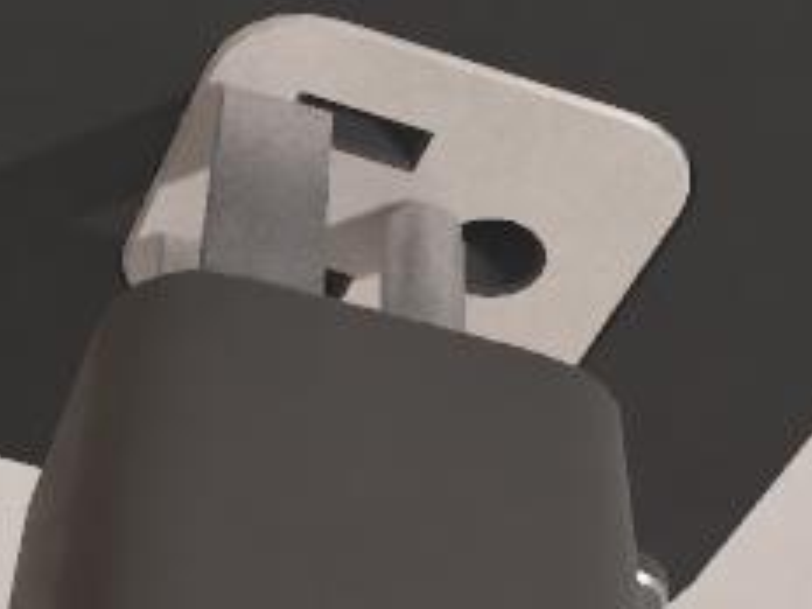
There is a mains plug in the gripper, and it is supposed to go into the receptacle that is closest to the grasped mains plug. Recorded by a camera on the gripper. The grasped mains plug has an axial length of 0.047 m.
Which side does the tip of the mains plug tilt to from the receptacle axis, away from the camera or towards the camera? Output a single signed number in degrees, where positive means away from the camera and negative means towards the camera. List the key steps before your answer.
Tip at x=327, y=201
20 mm back along its center line: x=312, y=493
If it were straight, that would be at x=312, y=493
The difference has a component of 0.0 px away from the camera
At about 12.84 px/mm, that's 0.0 / 12.84 = 0.0 mm
Its rear end leans asin(0.0 / 20) = 0° that way
=> 0
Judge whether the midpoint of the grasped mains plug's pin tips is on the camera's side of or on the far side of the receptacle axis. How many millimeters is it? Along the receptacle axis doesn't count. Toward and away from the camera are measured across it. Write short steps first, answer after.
Tip at x=327, y=201, receptacle at x=399, y=230
Gap along the axis ≈ 0.2 mm
Pushed straight in, it lands at x=327, y=199
Its miss has a component of 28.5 px towards the camera
Scale that way ≈ 12.16 px/mm
Offset = 28.5 / 12.16 = 2.3 mm
=> 2.3 mm to the camera's side
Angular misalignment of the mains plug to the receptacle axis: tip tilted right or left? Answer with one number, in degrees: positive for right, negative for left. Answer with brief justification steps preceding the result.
Tip at x=327, y=201
20 mm back along its center line: x=312, y=493
If it were straight, that would be at x=312, y=493
The difference has a component of 0.0 px right
At about 20.04 px/mm, that's 0.0 / 20.04 = 0.0 mm
Its rear end leans asin(0.0 / 20) = 0° that way
=> 0
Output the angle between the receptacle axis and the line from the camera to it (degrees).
46
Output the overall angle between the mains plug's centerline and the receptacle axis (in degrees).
0
